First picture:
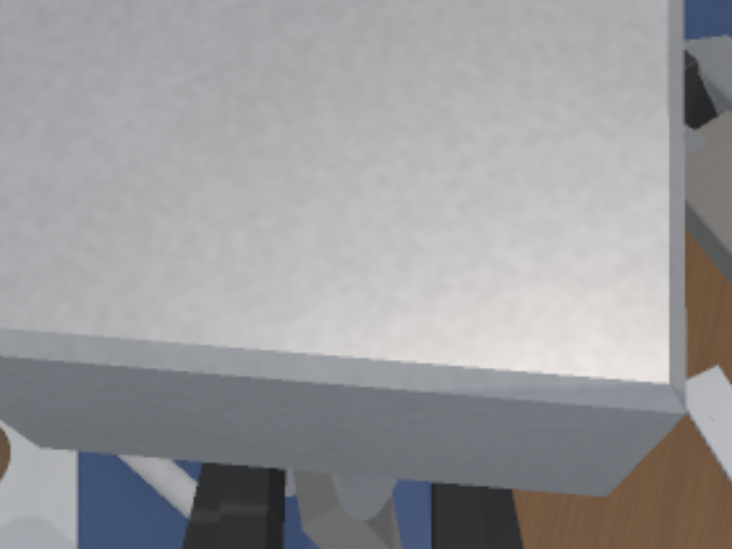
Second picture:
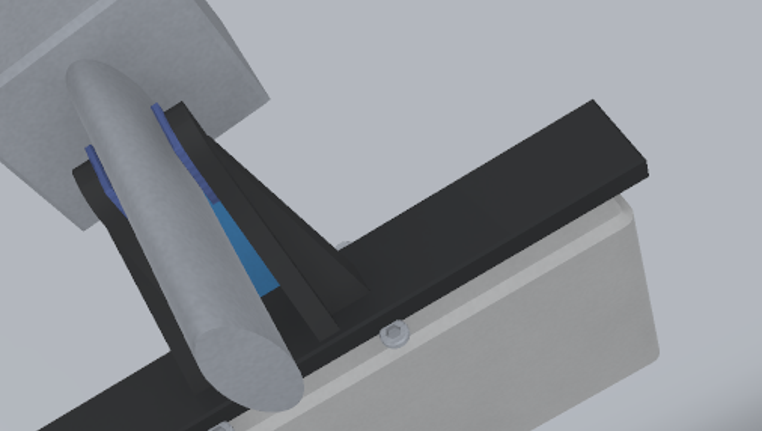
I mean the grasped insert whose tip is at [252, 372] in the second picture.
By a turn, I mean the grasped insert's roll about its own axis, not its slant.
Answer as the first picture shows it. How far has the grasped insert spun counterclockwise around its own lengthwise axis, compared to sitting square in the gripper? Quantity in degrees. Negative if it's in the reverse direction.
-5.0
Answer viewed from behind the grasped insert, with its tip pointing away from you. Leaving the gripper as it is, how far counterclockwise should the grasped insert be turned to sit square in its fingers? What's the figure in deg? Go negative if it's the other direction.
5.0
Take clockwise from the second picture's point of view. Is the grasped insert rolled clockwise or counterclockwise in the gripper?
counterclockwise
